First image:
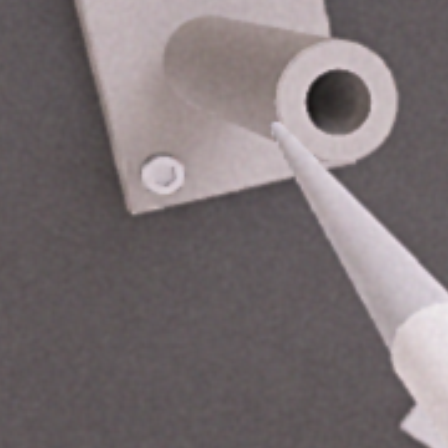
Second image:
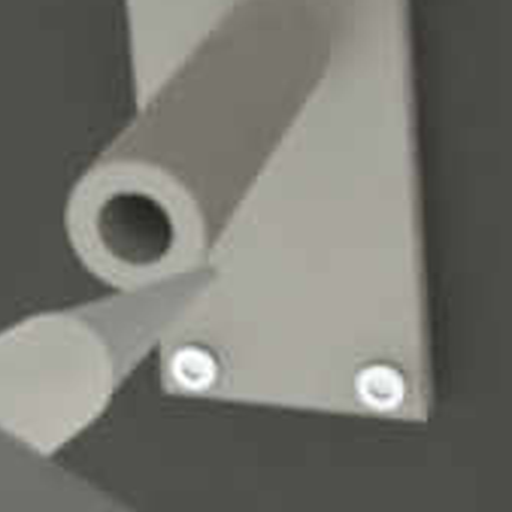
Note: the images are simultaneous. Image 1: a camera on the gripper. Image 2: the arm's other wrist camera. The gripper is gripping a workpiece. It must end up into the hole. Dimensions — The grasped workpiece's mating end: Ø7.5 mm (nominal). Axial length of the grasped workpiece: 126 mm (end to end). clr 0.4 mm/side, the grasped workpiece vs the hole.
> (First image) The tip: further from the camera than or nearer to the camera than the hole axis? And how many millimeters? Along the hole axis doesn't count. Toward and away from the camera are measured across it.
Nearer, 8.8 mm
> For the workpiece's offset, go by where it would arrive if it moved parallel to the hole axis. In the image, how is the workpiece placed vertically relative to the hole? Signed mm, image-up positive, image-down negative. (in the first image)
-5.3 mm
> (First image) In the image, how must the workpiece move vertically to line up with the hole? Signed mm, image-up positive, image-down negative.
+5.3 mm
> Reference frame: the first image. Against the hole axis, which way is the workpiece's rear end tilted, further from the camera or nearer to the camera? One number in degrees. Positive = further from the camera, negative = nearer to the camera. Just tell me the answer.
6
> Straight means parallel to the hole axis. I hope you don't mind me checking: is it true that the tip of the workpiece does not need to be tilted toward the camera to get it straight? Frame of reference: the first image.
Yes
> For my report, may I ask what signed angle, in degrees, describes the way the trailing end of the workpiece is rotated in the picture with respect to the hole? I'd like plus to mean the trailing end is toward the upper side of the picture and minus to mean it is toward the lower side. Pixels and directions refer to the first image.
-14°
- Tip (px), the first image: [275, 128]
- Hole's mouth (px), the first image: [338, 102]
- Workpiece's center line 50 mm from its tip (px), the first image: [433, 339]
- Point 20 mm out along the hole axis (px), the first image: [394, 120]
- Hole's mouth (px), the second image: [134, 228]
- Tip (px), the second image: [210, 270]
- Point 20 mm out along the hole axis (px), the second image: [75, 307]
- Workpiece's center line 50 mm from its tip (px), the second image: [60, 368]
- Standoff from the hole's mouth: 9.1 mm
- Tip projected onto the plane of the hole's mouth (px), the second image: [232, 235]
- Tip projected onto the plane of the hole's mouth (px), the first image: [255, 119]
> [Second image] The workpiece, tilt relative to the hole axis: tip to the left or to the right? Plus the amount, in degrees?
0 degrees
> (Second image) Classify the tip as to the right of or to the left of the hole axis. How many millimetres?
Right, 10.2 mm
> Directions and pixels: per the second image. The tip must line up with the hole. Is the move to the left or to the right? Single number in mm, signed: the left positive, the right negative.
10.2
